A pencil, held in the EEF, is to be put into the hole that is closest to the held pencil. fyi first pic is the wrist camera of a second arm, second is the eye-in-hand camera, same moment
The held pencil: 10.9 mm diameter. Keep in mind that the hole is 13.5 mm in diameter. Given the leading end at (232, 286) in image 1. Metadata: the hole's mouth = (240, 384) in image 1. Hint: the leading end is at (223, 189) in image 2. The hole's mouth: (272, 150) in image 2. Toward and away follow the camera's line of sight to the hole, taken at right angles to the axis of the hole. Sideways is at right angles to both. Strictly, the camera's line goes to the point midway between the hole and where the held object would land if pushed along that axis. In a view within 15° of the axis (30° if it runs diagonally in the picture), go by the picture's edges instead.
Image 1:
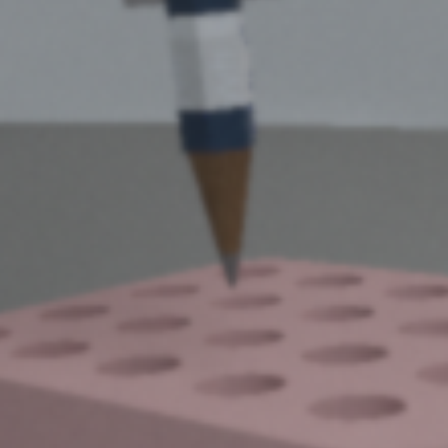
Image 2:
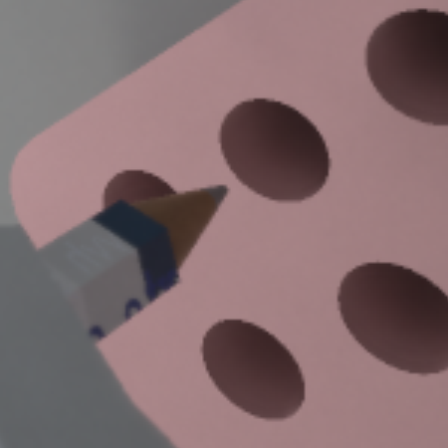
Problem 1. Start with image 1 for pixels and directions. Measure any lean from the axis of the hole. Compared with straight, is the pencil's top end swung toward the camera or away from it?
The top end is swung toward the camera.

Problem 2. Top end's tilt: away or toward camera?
toward
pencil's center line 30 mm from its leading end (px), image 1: (211, 73)
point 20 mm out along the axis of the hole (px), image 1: (229, 245)
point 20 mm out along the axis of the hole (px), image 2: (201, 207)
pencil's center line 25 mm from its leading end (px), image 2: (105, 268)
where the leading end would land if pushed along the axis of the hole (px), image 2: (272, 149)
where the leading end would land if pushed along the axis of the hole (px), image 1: (239, 384)

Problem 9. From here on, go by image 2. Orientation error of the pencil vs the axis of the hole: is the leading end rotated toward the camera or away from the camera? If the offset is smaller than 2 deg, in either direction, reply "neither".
neither

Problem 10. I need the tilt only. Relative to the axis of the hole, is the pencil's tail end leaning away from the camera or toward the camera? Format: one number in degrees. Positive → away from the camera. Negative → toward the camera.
+1
